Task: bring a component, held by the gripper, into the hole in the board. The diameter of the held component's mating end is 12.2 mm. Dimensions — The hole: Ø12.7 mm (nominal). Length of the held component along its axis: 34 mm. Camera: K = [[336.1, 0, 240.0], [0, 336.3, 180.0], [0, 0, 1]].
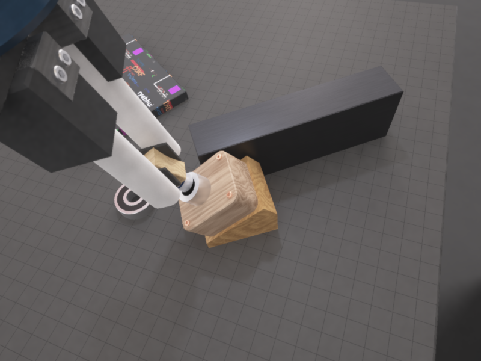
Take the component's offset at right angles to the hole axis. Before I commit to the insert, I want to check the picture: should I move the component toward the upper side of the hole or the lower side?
Move it toward the lower side in the picture.
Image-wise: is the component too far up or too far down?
Too far up
